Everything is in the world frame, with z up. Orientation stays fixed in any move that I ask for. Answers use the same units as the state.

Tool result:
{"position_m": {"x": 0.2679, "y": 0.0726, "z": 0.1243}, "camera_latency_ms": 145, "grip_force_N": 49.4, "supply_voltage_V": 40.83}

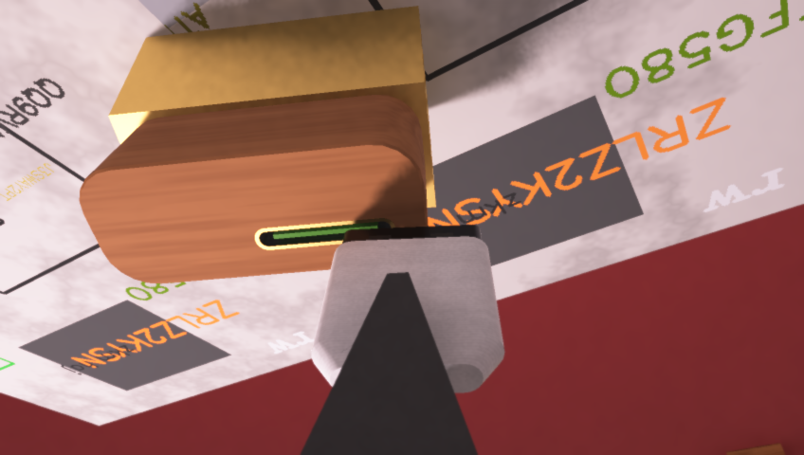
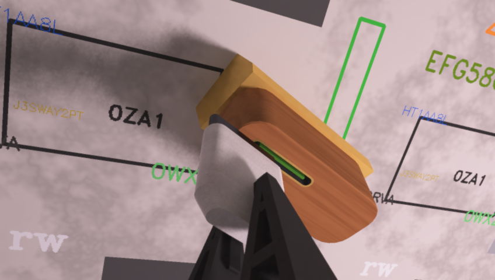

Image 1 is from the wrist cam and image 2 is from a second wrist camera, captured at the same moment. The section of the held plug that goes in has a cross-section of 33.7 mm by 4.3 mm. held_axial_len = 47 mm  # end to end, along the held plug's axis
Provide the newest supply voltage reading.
40.83 V
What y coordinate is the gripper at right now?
0.0726
